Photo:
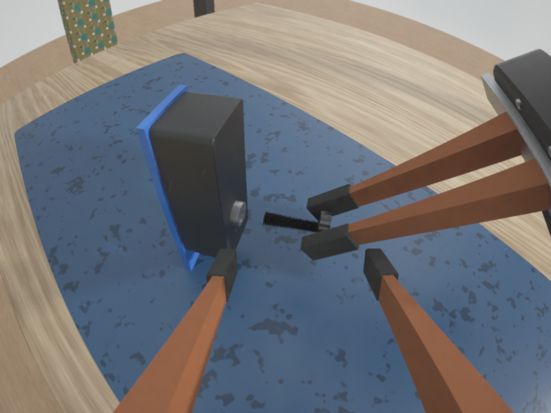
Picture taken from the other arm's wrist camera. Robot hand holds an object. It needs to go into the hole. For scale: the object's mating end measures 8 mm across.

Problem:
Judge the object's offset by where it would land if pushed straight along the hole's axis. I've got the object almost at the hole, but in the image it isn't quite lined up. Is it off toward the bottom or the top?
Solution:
top
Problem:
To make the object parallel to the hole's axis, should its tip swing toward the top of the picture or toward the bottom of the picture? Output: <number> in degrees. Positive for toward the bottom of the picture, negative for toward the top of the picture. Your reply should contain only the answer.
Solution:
-3
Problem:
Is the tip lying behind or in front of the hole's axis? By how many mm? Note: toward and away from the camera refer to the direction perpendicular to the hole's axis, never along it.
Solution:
Unclear from this view: somewhere between 3 mm behind and 13 mm behind. A closer look or another angle would help.
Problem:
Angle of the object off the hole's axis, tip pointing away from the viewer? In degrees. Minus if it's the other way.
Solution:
-2
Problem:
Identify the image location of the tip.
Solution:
(264, 218)
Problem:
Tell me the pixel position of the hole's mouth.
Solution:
(242, 214)
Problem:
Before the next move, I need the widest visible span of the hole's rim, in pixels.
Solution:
17
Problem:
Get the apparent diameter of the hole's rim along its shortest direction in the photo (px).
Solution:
4
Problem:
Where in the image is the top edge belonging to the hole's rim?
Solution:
(244, 205)
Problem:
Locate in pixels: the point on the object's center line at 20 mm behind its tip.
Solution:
(300, 224)
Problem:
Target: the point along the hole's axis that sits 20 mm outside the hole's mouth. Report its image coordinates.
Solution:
(278, 222)
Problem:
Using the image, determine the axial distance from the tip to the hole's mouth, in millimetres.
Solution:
11
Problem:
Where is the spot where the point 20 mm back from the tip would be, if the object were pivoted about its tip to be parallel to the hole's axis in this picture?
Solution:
(299, 226)
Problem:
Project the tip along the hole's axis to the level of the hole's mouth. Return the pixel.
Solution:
(244, 213)
